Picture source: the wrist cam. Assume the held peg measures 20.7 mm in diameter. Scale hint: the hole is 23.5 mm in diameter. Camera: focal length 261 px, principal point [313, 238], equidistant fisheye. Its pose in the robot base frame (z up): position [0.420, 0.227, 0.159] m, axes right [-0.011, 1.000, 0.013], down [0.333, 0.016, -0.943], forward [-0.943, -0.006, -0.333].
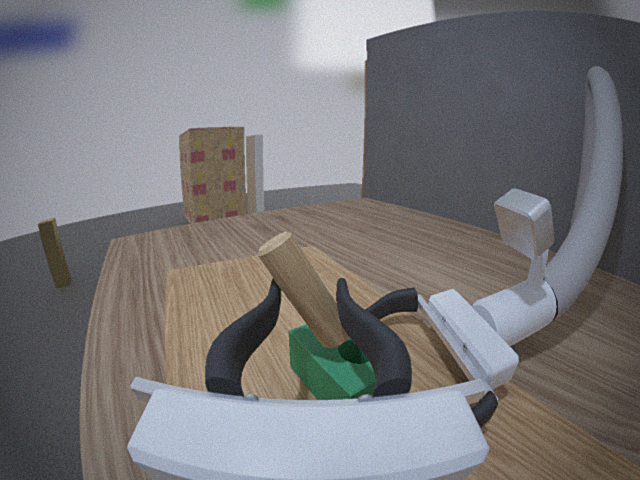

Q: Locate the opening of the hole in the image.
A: [357, 349]
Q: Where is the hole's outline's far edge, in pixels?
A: [358, 338]
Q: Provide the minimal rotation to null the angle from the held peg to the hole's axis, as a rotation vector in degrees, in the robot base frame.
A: [-32, 3, 0]
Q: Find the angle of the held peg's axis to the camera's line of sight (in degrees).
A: 55.5°
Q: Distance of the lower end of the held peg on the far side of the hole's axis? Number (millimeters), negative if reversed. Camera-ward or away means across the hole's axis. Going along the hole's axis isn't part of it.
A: -5.7
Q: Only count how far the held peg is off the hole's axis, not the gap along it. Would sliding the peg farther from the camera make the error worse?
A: No
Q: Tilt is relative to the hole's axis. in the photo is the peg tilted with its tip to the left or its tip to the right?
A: right
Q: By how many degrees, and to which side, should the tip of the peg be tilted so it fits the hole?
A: 31.6° to the left
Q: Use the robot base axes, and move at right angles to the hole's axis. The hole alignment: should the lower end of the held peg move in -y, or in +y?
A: +y
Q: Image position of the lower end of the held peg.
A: [338, 337]
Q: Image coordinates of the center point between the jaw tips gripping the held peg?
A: [308, 289]
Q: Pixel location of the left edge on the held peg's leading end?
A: [326, 340]
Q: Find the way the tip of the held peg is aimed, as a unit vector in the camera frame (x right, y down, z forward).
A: [0.51, 0.83, 0.23]
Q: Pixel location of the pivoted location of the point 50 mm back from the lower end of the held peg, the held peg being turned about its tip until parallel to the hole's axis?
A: [343, 261]
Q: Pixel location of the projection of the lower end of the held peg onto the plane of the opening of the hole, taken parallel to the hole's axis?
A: [336, 353]
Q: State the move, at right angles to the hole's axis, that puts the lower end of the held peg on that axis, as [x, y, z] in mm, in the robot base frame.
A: [-3.3, 13.9, 0.0]
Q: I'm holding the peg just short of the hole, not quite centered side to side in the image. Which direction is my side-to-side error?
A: Leftward.
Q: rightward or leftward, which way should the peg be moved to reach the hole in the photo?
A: rightward
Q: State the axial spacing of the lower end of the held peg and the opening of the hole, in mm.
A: 14.3 mm
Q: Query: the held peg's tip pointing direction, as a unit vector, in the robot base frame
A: [0.05, 0.52, -0.85]
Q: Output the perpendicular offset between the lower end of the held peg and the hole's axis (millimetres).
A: 14.3 mm
